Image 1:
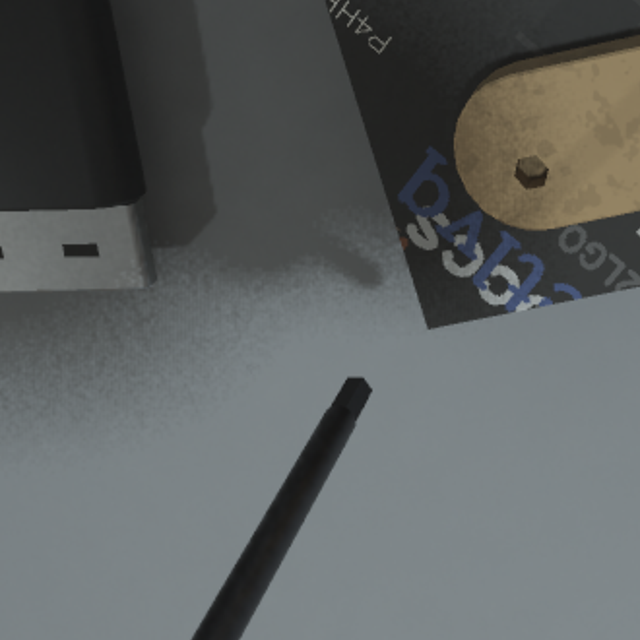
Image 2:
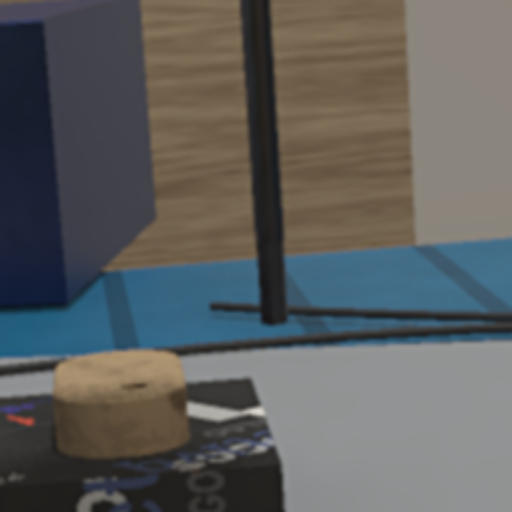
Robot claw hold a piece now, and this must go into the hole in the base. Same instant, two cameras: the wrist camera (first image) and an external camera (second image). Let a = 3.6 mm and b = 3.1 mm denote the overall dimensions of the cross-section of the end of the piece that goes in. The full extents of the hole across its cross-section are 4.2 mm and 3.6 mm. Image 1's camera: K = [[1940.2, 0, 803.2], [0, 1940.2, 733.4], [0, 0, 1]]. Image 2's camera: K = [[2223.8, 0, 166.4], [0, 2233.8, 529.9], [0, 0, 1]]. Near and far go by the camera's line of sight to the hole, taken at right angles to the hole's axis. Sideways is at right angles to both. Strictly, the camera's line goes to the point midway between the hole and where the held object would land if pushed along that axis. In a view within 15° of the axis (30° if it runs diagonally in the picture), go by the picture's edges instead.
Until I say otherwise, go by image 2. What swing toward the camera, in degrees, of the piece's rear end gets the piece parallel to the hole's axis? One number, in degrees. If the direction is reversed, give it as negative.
0
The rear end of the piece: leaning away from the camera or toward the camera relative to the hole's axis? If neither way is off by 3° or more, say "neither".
neither
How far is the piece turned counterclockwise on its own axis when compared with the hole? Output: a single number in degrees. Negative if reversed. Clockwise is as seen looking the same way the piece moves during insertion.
-12
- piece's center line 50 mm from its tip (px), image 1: (251,575)
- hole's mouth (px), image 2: (134,385)
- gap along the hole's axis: 11.2 mm
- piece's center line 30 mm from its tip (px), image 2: (259,72)
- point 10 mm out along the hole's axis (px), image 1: (520,195)
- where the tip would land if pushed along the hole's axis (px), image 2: (280,413)
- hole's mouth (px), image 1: (531,172)
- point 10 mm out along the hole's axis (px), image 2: (128,311)
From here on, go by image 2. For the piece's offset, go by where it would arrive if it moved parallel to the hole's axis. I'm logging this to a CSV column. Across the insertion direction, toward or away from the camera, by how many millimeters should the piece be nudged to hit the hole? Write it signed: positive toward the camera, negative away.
-23.9
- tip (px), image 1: (357,389)
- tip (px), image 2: (275,323)
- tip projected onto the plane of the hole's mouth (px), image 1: (375,357)
